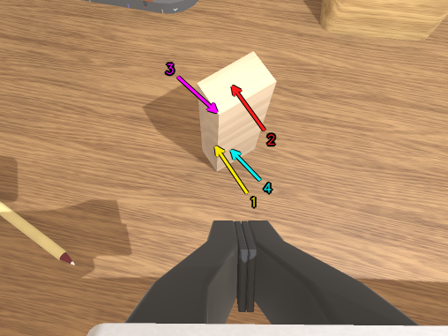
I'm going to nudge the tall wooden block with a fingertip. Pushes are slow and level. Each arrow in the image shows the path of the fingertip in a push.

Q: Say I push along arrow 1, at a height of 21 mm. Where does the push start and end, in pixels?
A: From (246, 192) to (216, 147)

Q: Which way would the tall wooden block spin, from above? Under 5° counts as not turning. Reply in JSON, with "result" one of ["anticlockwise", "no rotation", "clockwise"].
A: {"result": "clockwise"}
